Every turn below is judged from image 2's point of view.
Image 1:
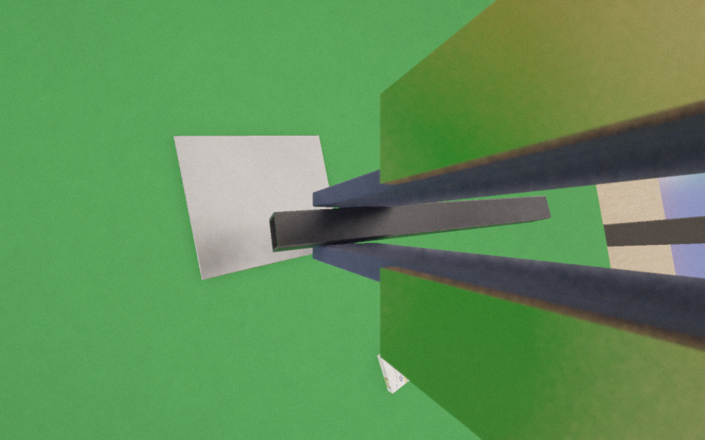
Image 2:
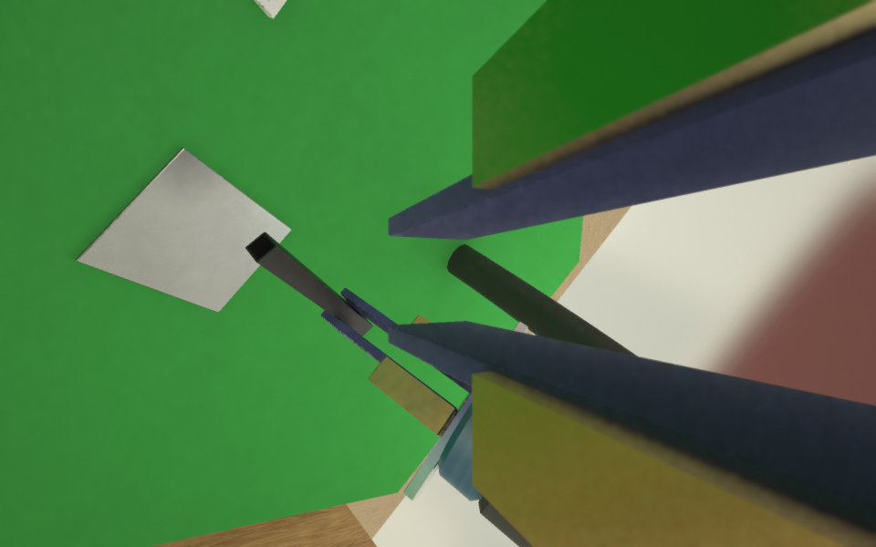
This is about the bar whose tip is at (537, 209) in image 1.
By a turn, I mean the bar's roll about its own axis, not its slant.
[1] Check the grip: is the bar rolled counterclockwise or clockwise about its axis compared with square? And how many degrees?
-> clockwise, 11 deg
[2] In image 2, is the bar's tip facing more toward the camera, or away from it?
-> toward
